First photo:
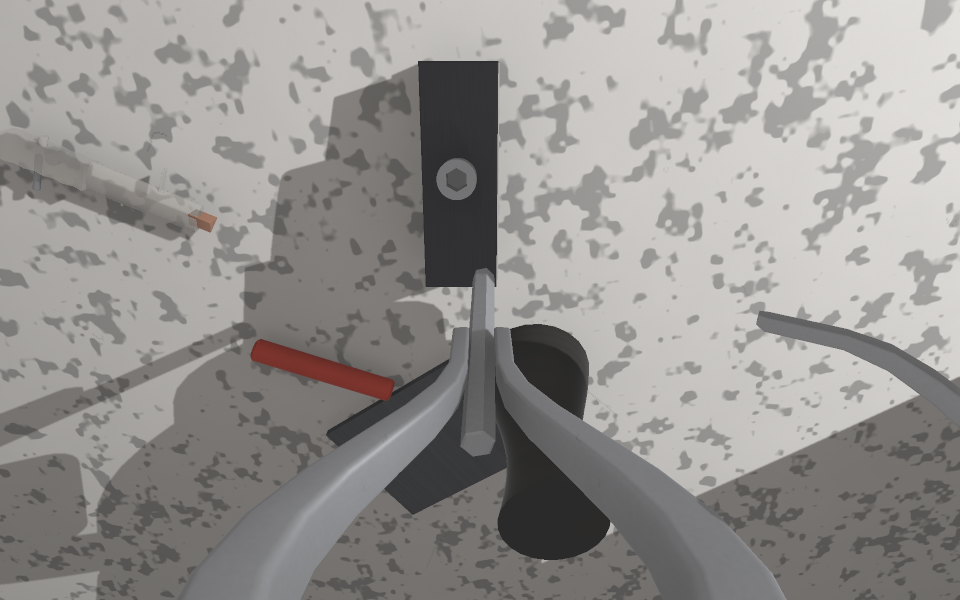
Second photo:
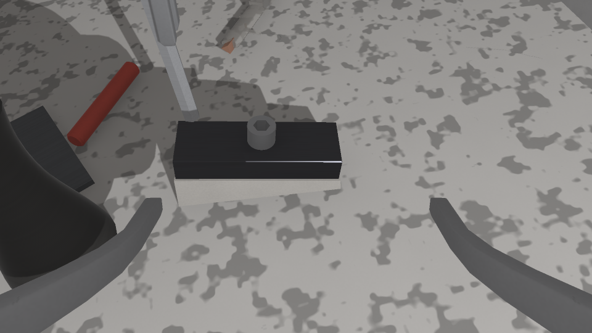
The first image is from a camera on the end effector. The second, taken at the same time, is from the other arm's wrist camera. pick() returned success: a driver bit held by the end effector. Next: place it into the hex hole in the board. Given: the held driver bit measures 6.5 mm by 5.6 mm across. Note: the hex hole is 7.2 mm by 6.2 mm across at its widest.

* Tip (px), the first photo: x=483, y=276
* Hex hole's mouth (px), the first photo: x=456, y=180
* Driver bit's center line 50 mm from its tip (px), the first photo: x=480, y=375
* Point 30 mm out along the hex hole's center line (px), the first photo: x=450, y=191
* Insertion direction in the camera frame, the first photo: [0.01, -0.30, 0.95]
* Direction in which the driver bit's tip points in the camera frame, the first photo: [0.02, -0.45, 0.89]
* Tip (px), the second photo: x=192, y=117
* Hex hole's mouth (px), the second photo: x=261, y=125
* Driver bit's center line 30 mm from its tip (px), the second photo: x=169, y=54
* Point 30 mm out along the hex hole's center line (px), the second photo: x=262, y=68
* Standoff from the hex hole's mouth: 12.4 mm
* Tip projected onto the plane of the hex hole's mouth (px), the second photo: x=195, y=139
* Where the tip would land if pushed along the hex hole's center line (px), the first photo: x=483, y=266
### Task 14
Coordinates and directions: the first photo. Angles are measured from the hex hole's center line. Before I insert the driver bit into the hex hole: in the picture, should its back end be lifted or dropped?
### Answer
Lifted
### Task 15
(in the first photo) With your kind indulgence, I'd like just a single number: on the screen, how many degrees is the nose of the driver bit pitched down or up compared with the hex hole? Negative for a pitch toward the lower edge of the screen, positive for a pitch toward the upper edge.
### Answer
+9°
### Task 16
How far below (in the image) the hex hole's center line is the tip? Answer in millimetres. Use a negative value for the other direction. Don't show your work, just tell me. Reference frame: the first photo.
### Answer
27.2
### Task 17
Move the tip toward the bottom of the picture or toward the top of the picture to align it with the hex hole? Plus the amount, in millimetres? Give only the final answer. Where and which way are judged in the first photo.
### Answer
Up, 27.2 mm
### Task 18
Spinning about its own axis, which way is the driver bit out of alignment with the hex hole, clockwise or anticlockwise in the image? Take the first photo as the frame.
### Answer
It's out clockwise.
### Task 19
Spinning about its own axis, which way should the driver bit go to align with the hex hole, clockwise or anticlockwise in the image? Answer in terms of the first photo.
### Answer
It should go anticlockwise.
